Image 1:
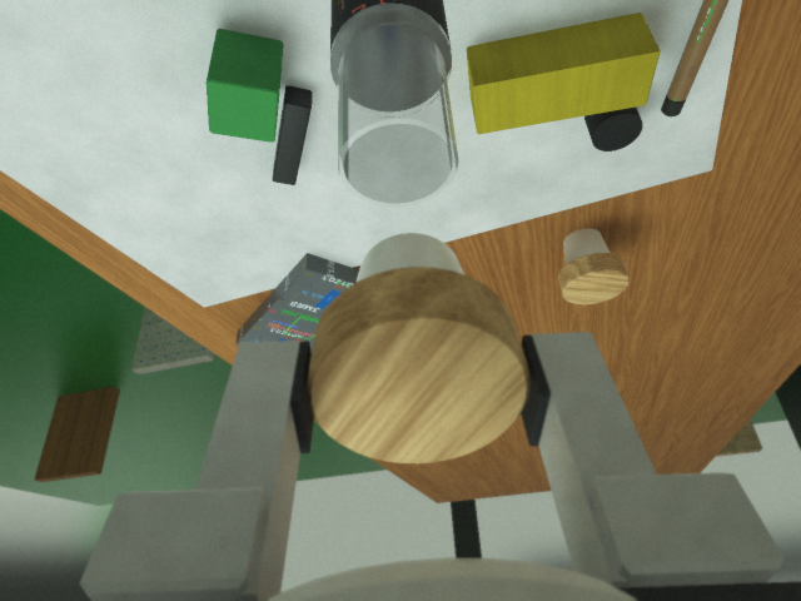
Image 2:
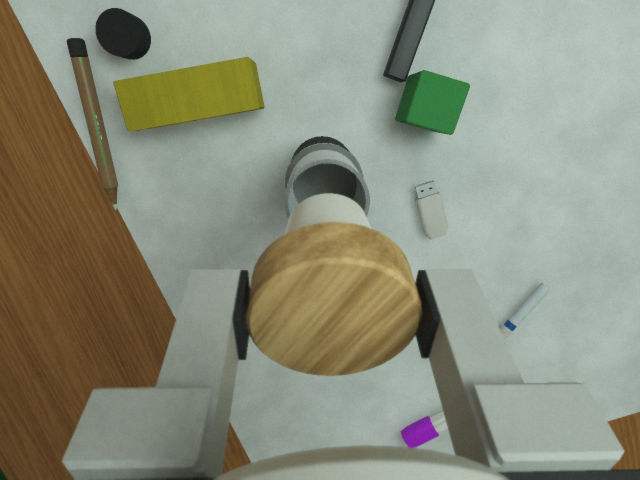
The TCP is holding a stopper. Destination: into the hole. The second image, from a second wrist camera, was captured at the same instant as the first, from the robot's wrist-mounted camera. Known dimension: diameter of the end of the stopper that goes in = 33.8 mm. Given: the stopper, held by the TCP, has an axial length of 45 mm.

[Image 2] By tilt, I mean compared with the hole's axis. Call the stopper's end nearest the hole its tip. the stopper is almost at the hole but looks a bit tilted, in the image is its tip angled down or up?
its tip is angled up.

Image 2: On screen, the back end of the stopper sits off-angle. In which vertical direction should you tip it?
Up

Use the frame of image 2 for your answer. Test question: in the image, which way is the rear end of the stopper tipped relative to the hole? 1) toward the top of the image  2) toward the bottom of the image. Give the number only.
2

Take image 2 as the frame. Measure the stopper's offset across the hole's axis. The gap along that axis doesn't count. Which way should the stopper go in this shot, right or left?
It should go right.
